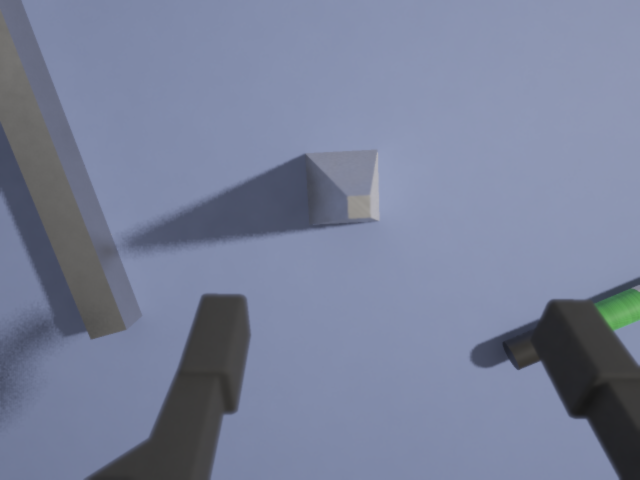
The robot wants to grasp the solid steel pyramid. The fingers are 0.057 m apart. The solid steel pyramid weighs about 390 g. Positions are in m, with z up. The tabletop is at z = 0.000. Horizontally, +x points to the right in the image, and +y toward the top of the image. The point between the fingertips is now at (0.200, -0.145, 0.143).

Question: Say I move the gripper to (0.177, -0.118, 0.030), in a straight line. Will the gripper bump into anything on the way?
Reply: Yes
